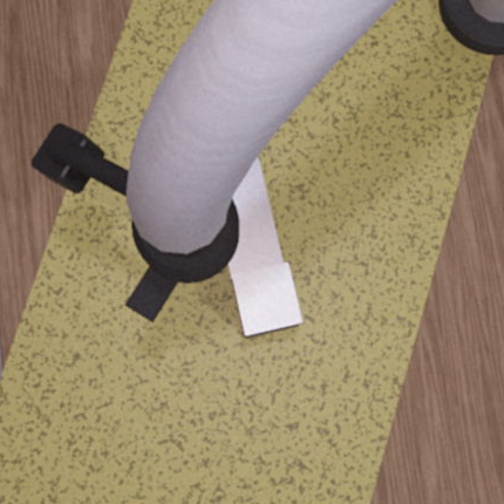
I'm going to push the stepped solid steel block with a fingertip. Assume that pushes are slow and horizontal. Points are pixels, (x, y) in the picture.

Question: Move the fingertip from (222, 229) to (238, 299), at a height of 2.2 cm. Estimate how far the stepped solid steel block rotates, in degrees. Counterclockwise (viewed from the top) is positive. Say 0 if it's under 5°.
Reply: 16
